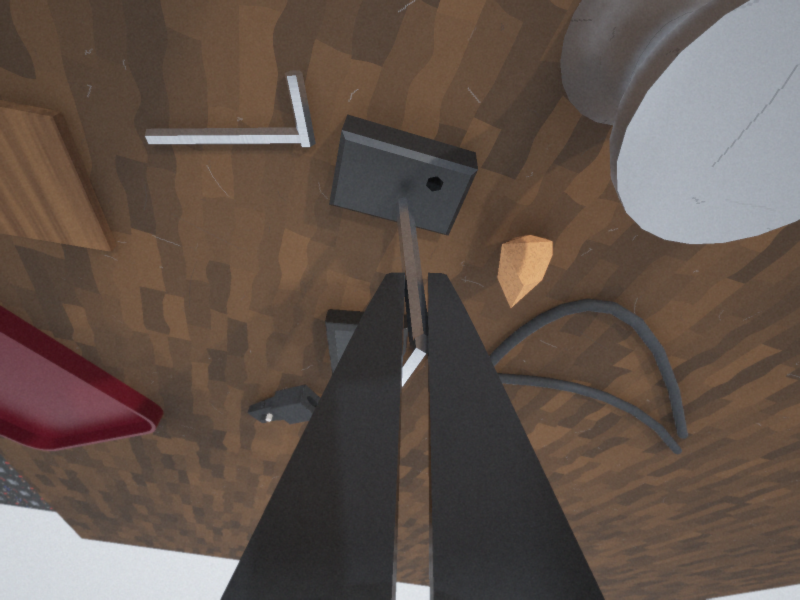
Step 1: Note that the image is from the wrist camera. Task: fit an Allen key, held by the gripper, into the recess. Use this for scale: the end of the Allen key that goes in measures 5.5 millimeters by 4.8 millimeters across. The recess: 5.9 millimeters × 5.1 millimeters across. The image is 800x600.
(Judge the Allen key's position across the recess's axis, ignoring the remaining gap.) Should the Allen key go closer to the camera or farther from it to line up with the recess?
Closer
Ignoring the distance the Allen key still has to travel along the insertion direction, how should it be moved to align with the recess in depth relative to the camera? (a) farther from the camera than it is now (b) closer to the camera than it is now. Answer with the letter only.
b
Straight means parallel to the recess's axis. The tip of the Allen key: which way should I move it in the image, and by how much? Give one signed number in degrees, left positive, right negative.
-8°
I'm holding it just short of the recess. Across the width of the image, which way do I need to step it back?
To the right.
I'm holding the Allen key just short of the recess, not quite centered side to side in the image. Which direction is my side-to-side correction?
Rightward.
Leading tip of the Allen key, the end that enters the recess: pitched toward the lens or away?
Toward the lens
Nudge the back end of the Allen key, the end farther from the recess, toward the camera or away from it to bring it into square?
Toward the camera
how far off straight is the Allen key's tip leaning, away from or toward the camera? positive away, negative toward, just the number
-8°
